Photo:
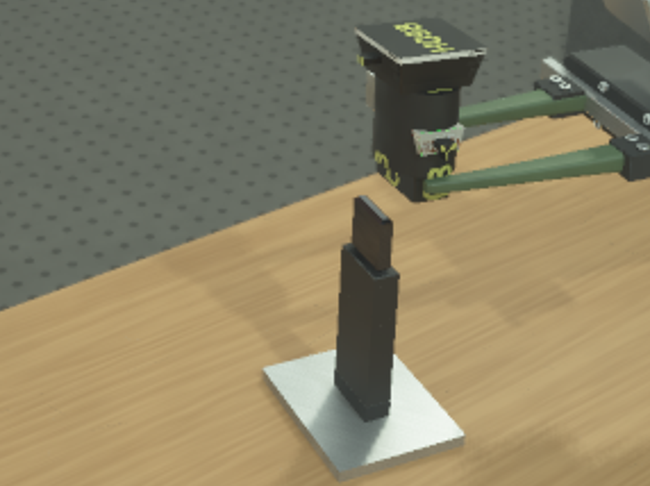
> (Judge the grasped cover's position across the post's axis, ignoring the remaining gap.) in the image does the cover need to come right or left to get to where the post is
left
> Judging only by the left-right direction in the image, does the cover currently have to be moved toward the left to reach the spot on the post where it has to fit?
Yes
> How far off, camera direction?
6 mm too close to the camera.
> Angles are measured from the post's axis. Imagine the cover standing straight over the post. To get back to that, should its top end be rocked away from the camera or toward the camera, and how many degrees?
Toward the camera, 5 degrees.
